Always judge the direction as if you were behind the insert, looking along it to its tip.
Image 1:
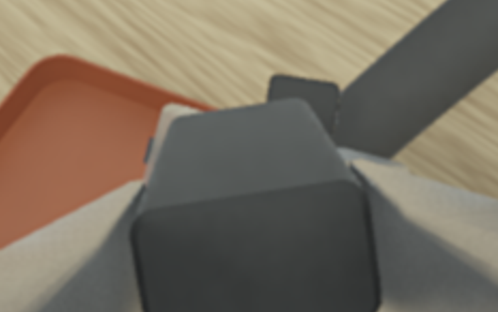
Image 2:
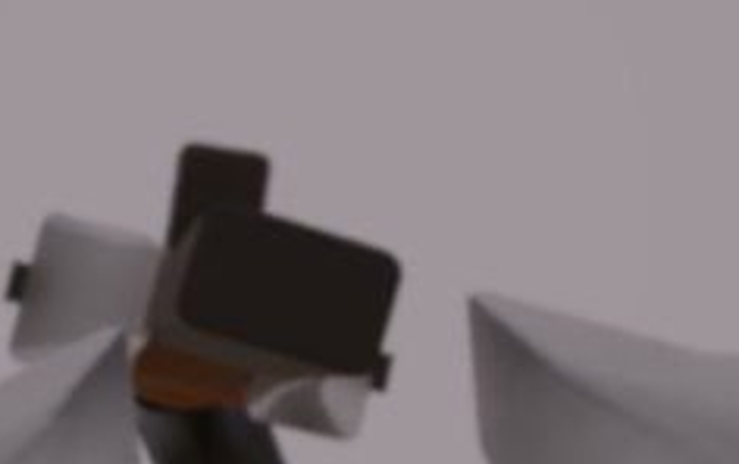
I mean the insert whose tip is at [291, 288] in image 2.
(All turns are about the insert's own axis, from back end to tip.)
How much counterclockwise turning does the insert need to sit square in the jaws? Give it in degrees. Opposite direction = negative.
-3
